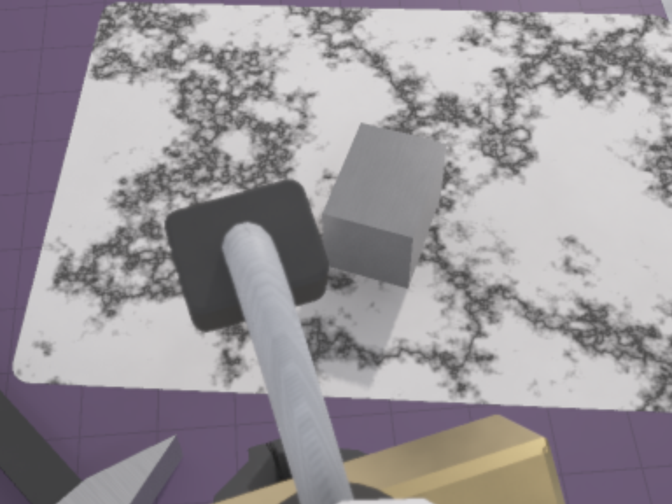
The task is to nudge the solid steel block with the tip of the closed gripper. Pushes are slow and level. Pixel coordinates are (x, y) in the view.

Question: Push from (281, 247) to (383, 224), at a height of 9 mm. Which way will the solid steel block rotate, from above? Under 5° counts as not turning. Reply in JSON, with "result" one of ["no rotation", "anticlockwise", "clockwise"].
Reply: {"result": "anticlockwise"}
